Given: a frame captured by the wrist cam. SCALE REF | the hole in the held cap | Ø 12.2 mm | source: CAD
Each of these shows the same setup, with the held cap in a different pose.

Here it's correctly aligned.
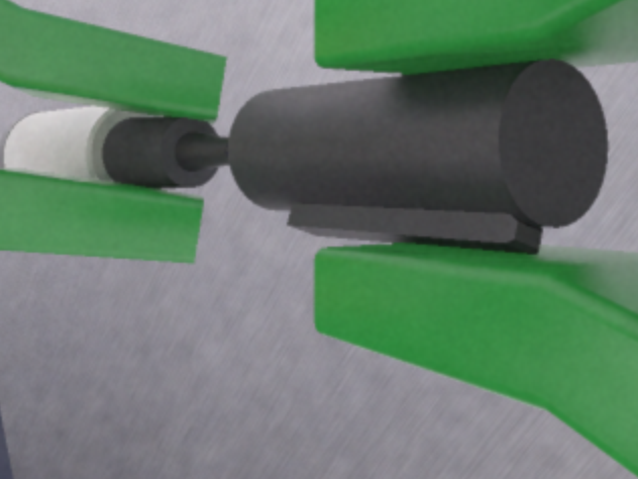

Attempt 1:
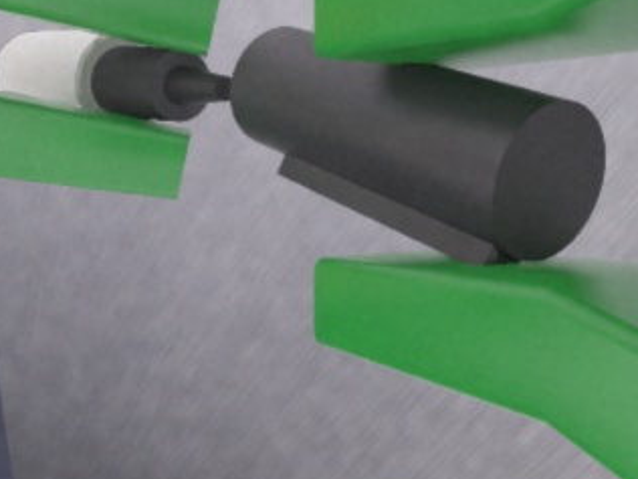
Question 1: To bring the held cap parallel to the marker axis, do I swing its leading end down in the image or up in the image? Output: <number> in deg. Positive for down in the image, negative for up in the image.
10
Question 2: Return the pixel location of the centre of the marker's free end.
[225, 88]

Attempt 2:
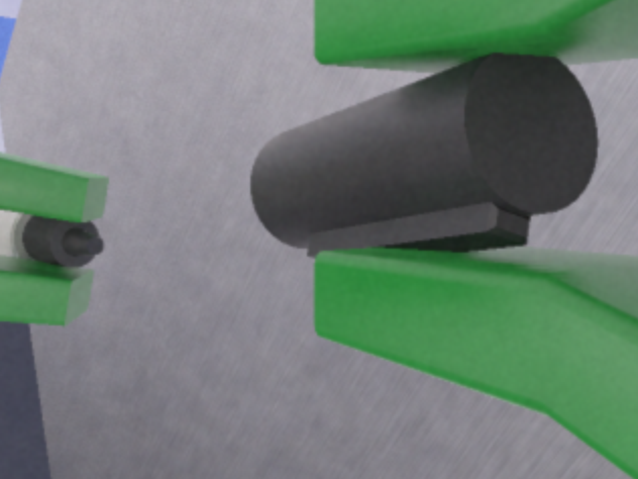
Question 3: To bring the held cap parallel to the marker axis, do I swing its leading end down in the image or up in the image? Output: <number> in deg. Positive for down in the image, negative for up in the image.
-8
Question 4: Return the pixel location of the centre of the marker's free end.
[95, 245]

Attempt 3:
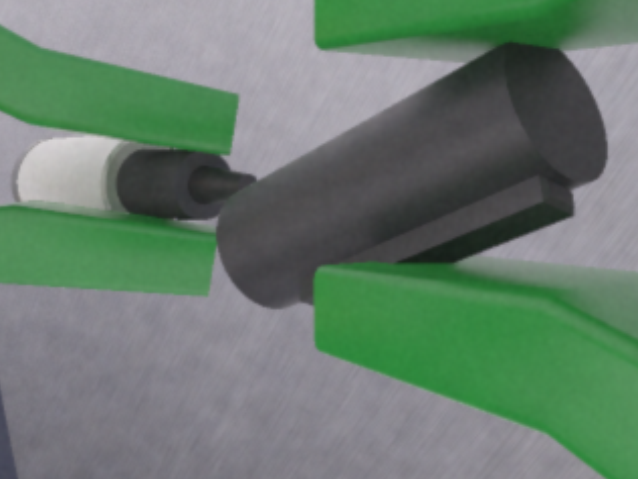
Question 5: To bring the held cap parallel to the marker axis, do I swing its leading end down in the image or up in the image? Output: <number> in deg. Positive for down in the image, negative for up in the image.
-22
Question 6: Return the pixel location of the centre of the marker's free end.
[248, 186]

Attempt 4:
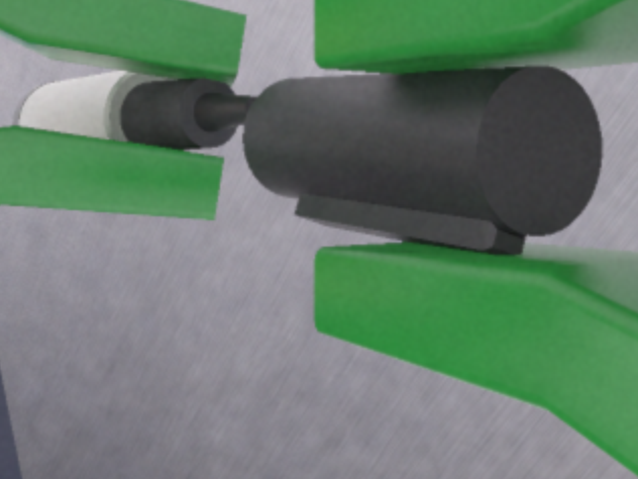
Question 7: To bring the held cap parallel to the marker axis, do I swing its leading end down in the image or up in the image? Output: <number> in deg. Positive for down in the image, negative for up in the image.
3
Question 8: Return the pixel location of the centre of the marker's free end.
[255, 108]

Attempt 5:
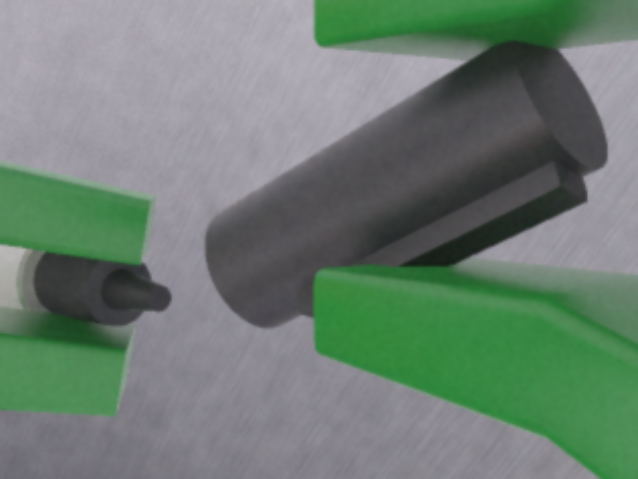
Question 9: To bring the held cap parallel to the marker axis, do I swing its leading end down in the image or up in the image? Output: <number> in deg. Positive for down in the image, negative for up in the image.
-28
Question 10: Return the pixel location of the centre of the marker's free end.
[159, 298]

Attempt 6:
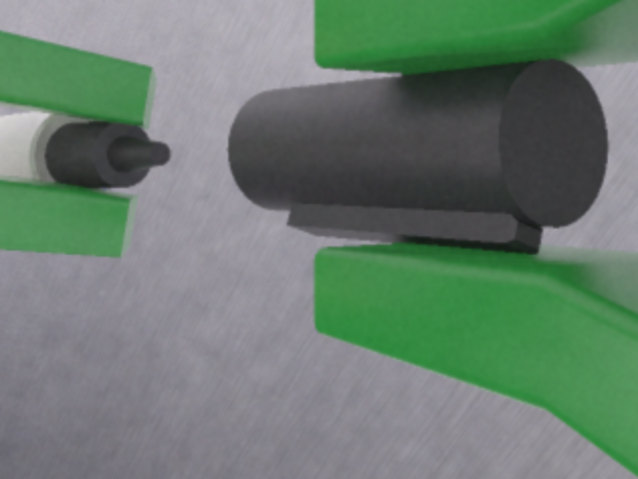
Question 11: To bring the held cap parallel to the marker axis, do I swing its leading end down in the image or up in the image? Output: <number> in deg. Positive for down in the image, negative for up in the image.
0
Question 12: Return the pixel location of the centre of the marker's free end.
[160, 153]

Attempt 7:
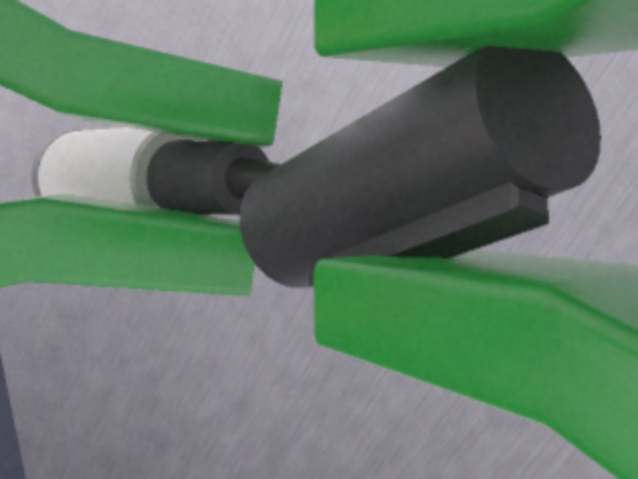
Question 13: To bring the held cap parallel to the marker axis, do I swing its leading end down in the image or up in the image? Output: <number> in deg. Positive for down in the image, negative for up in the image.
-17
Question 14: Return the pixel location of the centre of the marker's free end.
[292, 178]
